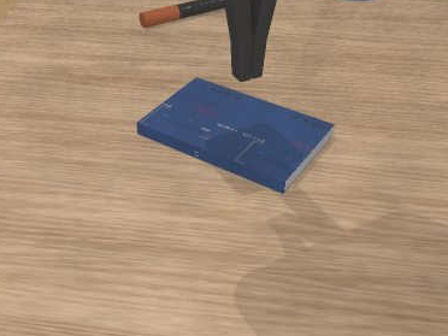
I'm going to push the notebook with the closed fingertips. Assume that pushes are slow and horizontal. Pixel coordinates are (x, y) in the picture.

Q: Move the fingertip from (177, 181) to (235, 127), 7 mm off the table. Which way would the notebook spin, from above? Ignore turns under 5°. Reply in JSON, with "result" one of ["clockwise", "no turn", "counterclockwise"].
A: {"result": "no turn"}
